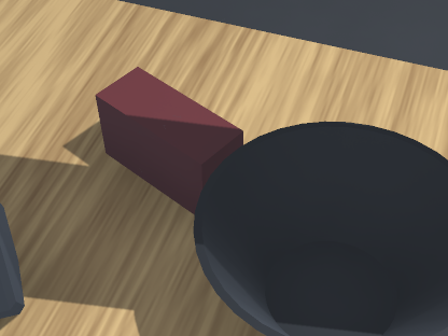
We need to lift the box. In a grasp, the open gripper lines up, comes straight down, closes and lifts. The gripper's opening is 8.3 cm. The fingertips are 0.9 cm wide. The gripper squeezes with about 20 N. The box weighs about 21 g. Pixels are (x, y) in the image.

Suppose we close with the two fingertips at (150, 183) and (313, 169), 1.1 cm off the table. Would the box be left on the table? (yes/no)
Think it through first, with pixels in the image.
Way in: clear.
The fingers overlap it by 3.0 cm from their tips.
They meet a corner or a slope.
That's too steep for friction to hold.
Answer: yes
